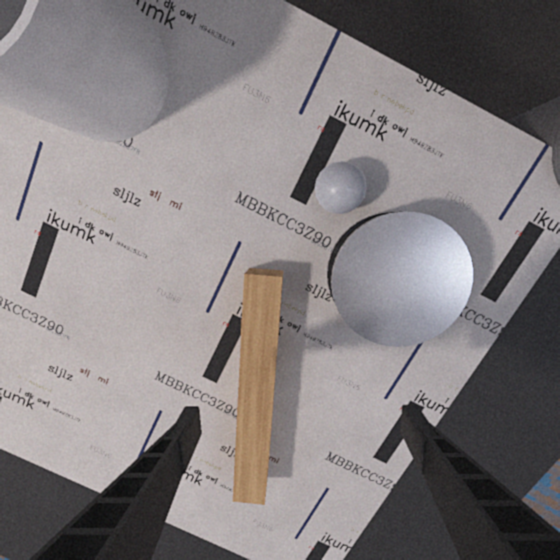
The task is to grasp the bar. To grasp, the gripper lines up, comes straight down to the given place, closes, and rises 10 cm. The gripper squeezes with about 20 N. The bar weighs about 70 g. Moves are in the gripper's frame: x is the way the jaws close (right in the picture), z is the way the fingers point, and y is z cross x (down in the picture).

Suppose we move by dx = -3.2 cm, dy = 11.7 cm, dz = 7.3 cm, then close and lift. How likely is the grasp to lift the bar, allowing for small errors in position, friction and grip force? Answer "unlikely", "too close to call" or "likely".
too close to call

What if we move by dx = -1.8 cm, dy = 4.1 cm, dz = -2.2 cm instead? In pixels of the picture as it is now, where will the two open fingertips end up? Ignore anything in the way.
(159, 523) and (374, 526)

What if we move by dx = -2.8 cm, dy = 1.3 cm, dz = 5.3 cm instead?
(185, 389) and (332, 387)
